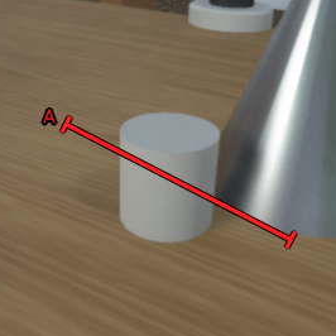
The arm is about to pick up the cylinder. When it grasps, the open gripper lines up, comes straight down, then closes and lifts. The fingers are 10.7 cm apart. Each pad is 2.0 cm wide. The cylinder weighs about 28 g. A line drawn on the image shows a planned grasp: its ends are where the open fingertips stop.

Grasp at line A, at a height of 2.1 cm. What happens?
It's held firmly, and lifts cleanly.
